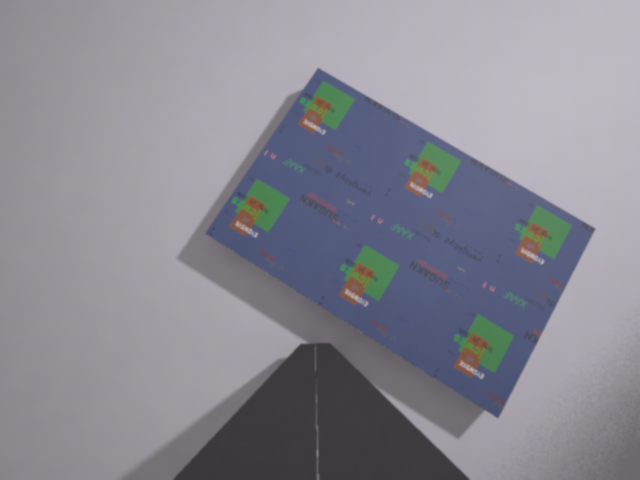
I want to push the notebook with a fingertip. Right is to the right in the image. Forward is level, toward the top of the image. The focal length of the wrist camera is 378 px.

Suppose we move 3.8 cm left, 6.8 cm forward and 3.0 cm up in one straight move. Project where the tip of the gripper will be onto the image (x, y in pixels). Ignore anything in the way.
[210, 182]

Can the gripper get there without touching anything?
Yes

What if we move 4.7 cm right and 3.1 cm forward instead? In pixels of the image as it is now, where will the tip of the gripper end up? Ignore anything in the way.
[425, 286]

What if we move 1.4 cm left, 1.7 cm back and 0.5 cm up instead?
[281, 406]

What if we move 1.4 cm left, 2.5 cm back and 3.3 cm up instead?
[273, 457]
